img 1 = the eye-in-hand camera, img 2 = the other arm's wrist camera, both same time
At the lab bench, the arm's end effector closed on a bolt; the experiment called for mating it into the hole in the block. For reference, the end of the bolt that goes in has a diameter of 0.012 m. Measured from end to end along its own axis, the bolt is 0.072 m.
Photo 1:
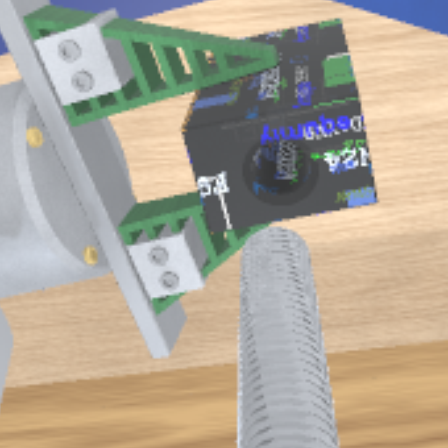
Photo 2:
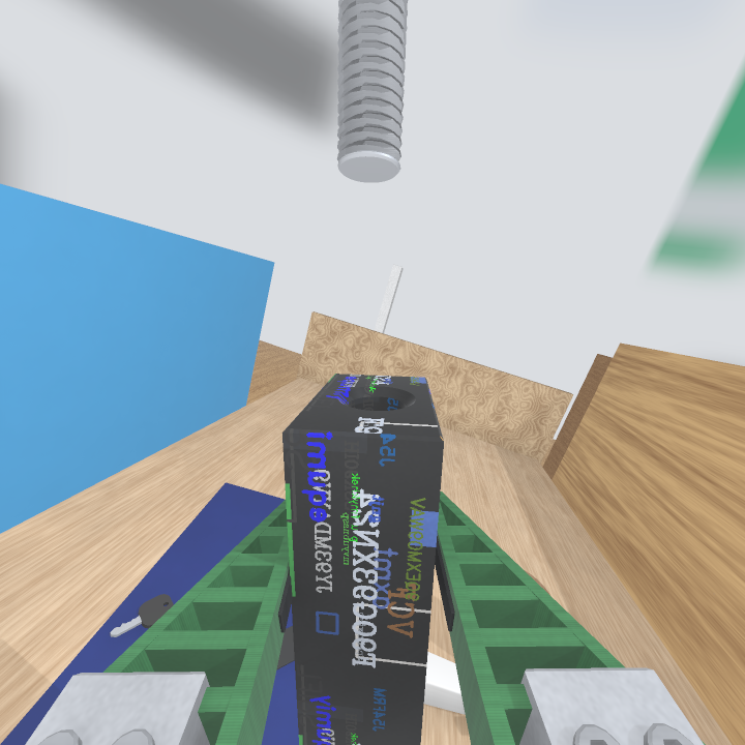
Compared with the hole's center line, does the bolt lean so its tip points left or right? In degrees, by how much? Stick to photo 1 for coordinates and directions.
3 degrees left

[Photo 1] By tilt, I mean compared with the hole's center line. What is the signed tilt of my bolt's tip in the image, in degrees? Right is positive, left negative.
-3°

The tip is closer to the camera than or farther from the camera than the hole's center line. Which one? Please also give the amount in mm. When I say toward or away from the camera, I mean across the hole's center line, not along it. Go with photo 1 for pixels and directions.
2.4 mm closer

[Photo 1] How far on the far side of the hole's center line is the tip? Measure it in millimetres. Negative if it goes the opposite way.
-2.4
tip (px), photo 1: [275, 256]
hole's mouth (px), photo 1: [280, 171]
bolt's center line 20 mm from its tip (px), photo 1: [279, 320]
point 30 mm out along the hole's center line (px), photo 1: [277, 232]
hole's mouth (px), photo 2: [376, 397]
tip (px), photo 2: [369, 170]
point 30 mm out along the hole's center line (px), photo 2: [379, 250]
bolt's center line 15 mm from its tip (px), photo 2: [371, 78]
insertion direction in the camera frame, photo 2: [-0.02, 0.97, 0.24]
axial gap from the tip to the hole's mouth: 44.0 mm
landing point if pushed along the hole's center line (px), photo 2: [366, 396]
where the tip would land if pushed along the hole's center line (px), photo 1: [280, 161]
